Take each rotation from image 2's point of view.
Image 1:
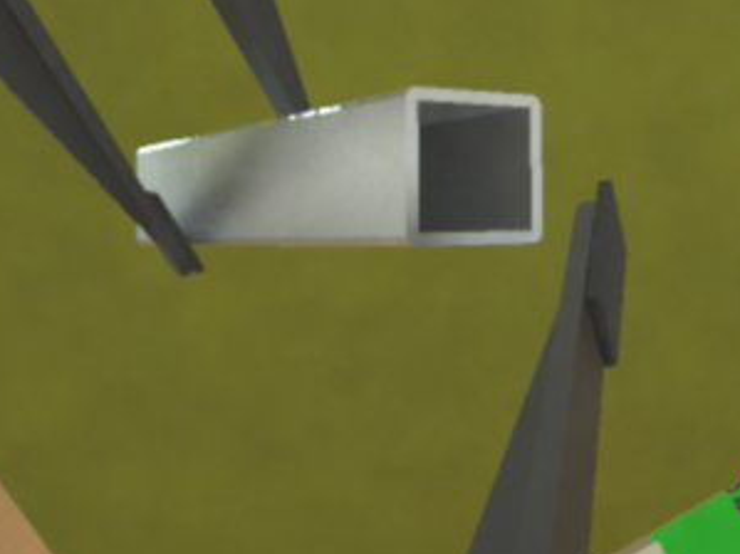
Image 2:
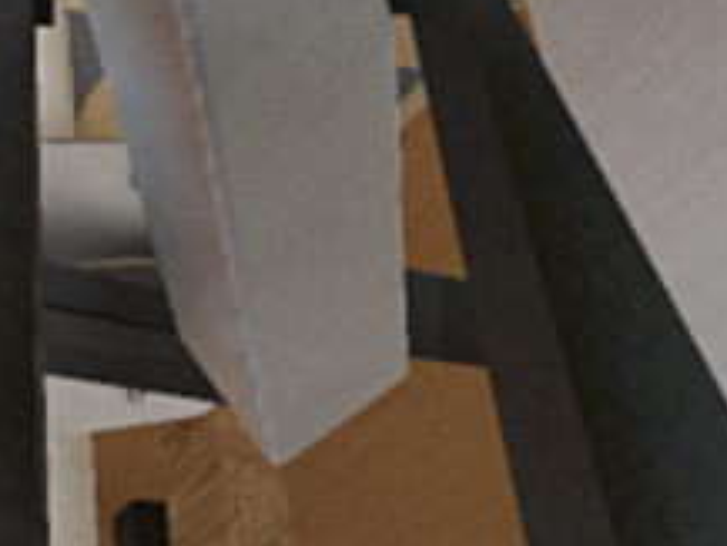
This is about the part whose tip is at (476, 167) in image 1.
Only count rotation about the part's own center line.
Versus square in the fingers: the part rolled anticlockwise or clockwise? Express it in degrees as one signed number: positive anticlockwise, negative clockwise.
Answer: 30
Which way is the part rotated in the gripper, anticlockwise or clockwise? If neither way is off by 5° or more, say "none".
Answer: anticlockwise
